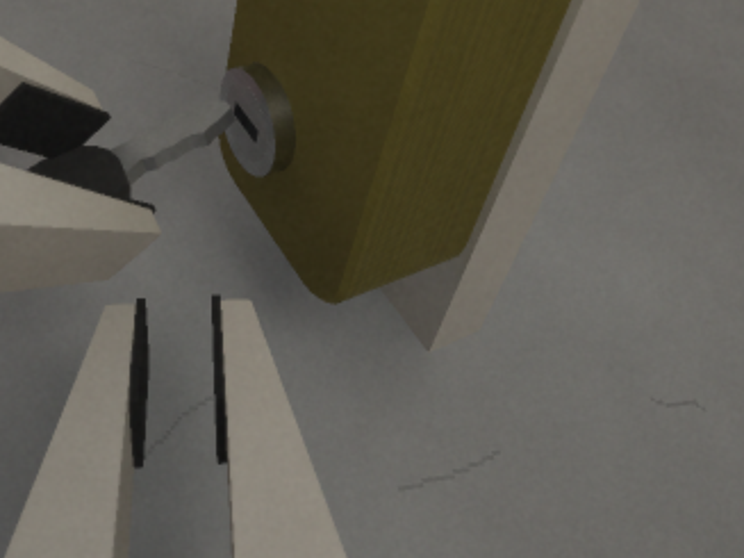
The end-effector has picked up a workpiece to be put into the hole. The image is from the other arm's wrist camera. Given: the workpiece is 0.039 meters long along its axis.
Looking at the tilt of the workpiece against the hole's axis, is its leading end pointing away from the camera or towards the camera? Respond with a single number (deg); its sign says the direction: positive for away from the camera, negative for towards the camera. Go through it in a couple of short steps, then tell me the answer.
If it were straight, the workpiece would be seen about 65° from end-on
It's seen about 75° from end-on
Its tail end leans 75 - 65 = 10° away from the camera, so its leading end points towards the camera
=> -10
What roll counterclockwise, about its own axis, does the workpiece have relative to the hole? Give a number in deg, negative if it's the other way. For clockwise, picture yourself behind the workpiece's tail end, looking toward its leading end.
14
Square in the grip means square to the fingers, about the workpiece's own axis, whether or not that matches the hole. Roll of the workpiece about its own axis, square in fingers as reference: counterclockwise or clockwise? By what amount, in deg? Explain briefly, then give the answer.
Across its leading end, its midline runs from (228, 104) to (232, 117)
Square in the fingers, that would run from (229, 105) to (230, 115)
So it's rolled about 22° counterclockwise
=> 22 deg counterclockwise
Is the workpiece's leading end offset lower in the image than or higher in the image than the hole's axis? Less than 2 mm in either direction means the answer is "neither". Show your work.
Leading end at (230, 110), hole at (246, 122)
Gap along the axis ≈ 2.5 mm
Pushed straight in, it lands at (243, 107)
Its miss has a component of 15.4 px up in the image
Scale that way ≈ 5.97 px/mm
Offset = 15.4 / 5.97 = 2.6 mm
=> higher
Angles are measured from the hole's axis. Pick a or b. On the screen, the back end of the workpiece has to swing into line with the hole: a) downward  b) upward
b
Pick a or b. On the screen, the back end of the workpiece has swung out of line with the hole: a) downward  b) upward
a
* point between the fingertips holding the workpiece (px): (107, 182)
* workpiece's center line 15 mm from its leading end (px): (151, 152)
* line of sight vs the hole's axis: 64 deg
